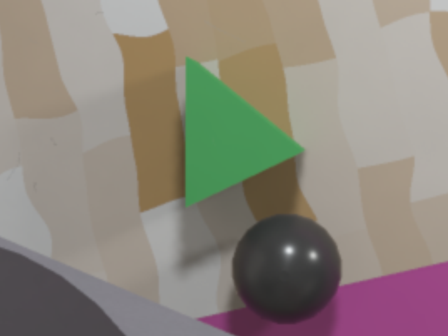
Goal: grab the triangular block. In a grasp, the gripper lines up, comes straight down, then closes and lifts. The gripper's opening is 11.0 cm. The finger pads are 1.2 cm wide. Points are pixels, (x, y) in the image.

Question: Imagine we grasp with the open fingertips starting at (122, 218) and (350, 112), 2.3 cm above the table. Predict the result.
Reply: It's held firmly, and lifts cleanly.
